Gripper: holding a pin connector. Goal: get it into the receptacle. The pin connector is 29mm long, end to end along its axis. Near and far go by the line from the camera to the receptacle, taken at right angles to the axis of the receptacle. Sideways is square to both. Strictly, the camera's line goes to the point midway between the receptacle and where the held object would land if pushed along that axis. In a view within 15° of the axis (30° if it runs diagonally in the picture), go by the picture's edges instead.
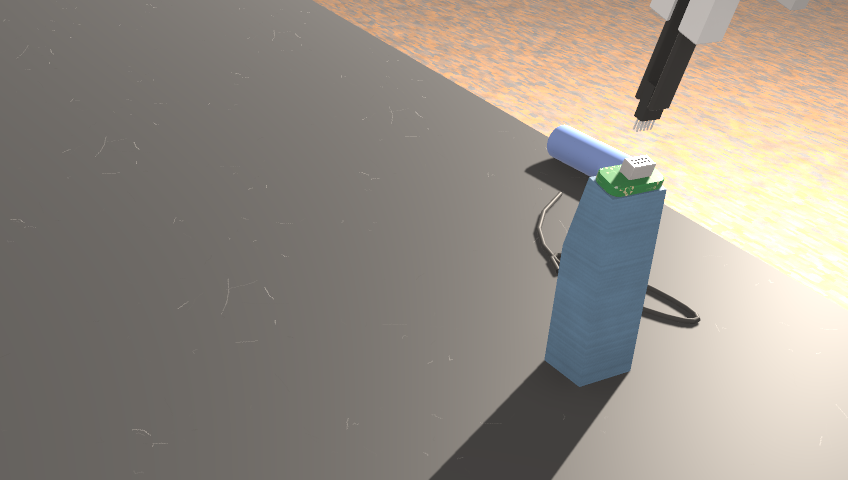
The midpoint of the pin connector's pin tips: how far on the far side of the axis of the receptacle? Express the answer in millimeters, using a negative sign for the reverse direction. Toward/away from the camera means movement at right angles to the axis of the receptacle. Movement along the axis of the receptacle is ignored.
1.3
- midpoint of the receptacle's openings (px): (640, 160)
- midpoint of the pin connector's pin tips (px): (642, 129)
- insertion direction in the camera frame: [-0.23, 0.77, 0.60]
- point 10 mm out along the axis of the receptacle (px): (646, 145)
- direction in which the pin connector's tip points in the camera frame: [-0.23, 0.79, 0.57]
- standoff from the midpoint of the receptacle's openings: 17.3 mm
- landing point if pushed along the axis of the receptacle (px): (631, 155)
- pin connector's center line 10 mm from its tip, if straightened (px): (648, 113)
